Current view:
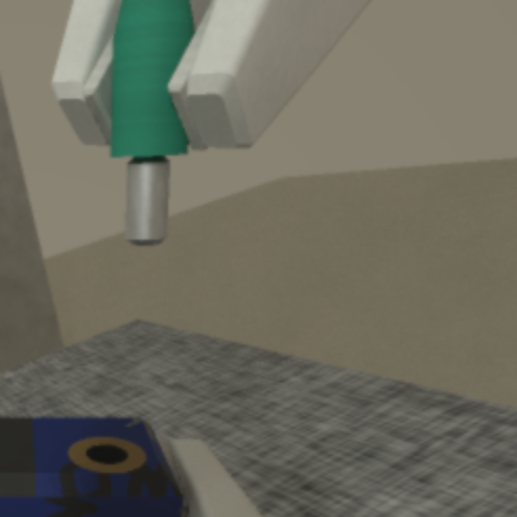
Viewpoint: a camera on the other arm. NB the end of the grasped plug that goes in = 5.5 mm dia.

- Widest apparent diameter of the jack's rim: 43 px
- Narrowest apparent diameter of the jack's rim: 20 px
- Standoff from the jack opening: 2.98 cm
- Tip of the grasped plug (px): (145, 243)
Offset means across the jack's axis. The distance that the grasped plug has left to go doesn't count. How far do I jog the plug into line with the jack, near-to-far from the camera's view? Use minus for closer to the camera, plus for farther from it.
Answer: -4.8 mm
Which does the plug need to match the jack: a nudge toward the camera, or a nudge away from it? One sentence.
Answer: It needs a nudge toward the camera.
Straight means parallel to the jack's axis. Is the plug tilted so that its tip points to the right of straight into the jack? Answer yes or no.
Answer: yes
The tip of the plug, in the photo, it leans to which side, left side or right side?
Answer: right
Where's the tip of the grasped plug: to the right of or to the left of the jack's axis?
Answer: Right
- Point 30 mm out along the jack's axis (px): (120, 247)
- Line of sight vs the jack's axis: 62°
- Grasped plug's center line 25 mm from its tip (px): (153, 30)
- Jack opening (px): (107, 454)
